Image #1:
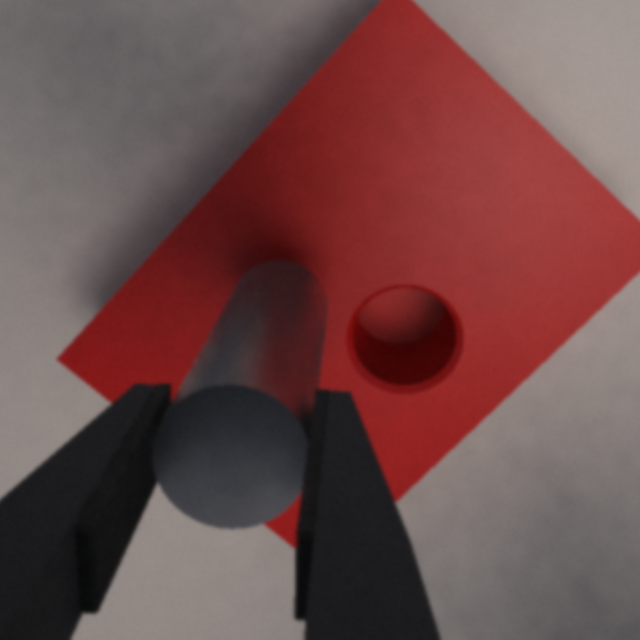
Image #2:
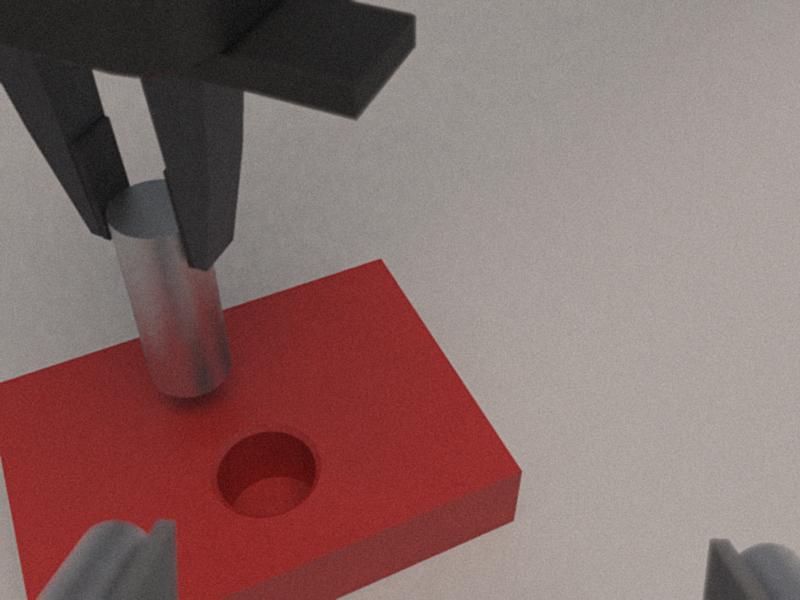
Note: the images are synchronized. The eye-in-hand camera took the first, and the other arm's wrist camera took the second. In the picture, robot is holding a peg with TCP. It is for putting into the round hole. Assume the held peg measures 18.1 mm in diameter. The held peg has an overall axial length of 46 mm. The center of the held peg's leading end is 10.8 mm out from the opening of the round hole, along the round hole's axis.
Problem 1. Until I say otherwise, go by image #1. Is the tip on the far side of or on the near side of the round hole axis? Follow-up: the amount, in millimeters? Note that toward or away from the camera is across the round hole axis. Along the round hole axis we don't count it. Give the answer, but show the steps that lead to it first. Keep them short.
Image #1: tip at x=279, y=306, round hole at x=405, y=340
Image #2: tip at x=190, y=366, round hole at x=266, y=468
Let g be the gap along the axis, d the offset away from image #1's camera, and s the offset to the right in image #1
s ≈ -24.9 mm
In image #1 it looks -8.8 mm out along the axis: 0.45 g + 0.87 d + 0.18 s = -8.8
In image #2 it looks 26.2 mm out along the axis: 0.56 g - 0.62 d - 0.55 s = 26.2
Solving: g = 10.7 mm, d = -10.5 mm
So: Near side, 10.5 mm
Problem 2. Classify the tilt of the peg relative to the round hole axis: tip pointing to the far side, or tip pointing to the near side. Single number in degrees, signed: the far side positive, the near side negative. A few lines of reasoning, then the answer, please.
If it were straight, the peg would be seen about 25° from end-on
It's seen about 23° from end-on
Its tail end leans 25 - 23 = 2° to the near side, so its tip points to the far side
So: +2
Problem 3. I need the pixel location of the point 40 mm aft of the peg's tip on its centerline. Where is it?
x=240, y=429
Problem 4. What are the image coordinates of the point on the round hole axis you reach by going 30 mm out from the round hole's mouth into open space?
x=416, y=426
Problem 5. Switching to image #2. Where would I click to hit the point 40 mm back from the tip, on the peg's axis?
x=160, y=231
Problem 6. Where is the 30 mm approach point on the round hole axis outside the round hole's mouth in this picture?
x=248, y=383
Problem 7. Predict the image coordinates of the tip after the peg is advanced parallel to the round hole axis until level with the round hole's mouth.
x=199, y=395
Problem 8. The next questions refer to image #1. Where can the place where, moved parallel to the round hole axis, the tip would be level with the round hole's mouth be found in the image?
x=286, y=284
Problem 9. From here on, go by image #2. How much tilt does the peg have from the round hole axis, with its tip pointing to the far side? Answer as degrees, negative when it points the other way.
-1
